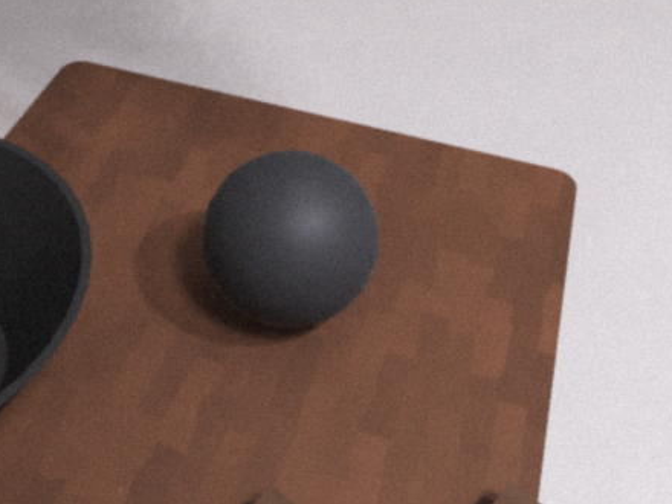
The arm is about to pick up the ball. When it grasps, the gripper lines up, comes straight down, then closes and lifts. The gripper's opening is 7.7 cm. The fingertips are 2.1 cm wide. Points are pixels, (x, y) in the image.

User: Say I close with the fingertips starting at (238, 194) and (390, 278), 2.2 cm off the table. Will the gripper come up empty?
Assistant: No
